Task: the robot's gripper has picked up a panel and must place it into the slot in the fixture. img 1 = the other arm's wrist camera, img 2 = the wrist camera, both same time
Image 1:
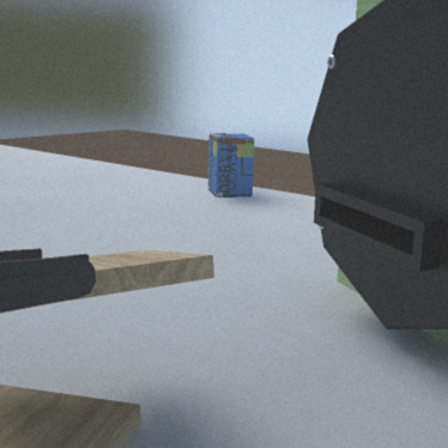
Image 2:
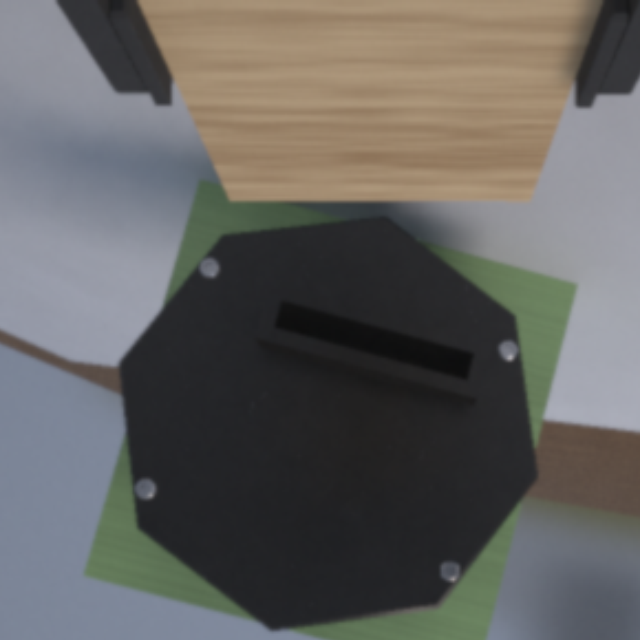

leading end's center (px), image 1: x=175, y=262
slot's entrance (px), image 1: x=361, y=222
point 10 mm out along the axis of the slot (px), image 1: x=339, y=225
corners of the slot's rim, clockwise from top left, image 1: x=320, y=195, x=414, y=231, x=412, y=255, x=319, y=215
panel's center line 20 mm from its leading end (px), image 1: x=107, y=271
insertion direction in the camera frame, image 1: [0.82, -0.05, 0.57]
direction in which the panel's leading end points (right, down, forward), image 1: [0.80, -0.05, 0.60]
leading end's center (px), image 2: x=380, y=185
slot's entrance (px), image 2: x=374, y=340
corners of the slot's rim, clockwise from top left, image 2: x=281, y=299, x=474, y=353, x=467, y=380, x=273, y=327
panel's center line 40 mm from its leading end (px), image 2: x=371, y=8
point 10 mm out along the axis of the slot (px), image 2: x=374, y=328
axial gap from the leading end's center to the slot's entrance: 70.5 mm
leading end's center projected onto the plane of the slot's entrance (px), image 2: x=377, y=320
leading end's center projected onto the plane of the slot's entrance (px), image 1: x=361, y=238
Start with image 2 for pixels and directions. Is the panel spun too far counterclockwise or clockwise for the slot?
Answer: Counterclockwise
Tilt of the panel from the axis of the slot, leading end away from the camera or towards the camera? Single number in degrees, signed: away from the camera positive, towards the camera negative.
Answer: 0
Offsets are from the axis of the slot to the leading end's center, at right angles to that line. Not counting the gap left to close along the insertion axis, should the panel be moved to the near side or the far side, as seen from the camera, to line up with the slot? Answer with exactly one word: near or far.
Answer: near
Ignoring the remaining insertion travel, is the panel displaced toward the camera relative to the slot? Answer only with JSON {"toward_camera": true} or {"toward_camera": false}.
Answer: {"toward_camera": false}
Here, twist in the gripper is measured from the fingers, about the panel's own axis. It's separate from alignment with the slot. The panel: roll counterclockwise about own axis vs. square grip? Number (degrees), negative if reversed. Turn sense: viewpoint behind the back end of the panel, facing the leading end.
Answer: 0
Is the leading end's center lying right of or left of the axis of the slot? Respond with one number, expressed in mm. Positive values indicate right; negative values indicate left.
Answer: +0.9
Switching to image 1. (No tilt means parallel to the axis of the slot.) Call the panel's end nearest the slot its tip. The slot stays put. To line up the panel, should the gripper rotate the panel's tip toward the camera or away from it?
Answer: Rotate the tip 2° toward the camera.
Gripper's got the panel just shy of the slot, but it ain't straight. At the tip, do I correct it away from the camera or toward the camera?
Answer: Toward
